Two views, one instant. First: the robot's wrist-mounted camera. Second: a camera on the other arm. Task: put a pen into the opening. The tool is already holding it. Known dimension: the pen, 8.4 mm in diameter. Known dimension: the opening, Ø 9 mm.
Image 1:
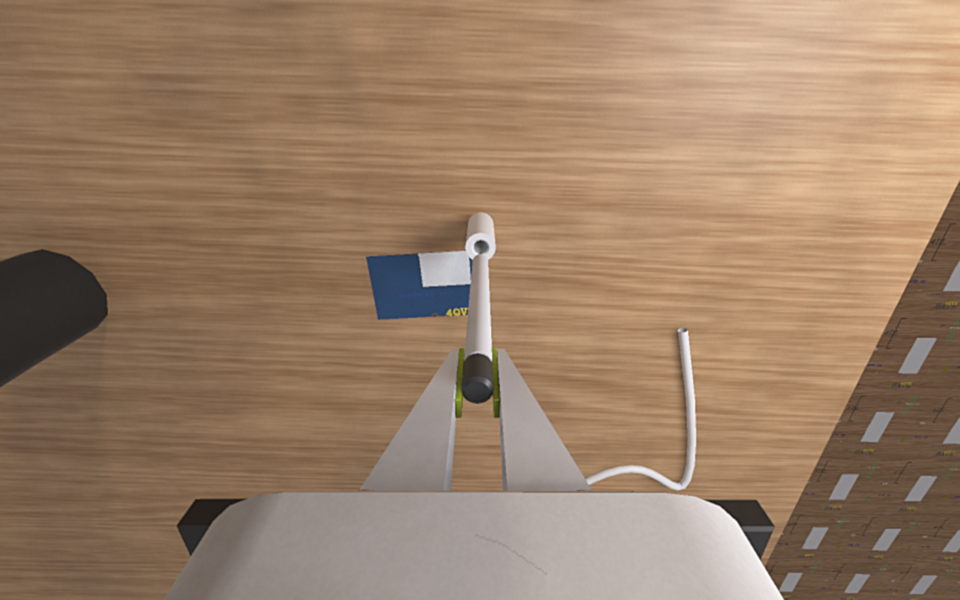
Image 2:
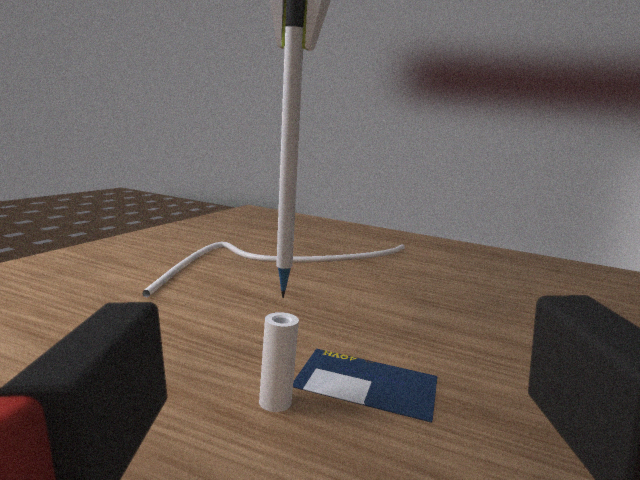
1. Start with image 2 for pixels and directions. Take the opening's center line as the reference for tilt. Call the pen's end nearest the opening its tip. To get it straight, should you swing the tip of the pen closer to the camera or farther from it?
closer
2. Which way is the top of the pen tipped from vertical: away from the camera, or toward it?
toward
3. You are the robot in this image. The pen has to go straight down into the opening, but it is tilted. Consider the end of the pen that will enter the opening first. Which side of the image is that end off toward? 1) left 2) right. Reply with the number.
2
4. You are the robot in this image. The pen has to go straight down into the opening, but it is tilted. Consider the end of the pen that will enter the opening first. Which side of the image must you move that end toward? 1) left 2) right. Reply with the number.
1
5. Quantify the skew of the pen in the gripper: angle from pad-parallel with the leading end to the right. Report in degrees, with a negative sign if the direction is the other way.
0
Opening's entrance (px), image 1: (480, 247)
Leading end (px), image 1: (480, 253)
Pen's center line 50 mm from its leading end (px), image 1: (479, 278)
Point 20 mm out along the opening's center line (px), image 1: (480, 258)
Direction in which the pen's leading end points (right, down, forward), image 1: [0.01, -0.35, 0.94]
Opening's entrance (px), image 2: (282, 319)
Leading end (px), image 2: (283, 297)
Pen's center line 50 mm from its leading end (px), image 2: (286, 208)
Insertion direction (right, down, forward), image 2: [-0.10, 0.97, 0.24]
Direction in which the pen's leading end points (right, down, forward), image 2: [-0.07, 0.94, 0.33]
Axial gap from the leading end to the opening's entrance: 12.8 mm
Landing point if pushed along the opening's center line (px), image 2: (281, 319)
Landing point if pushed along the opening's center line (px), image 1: (480, 246)
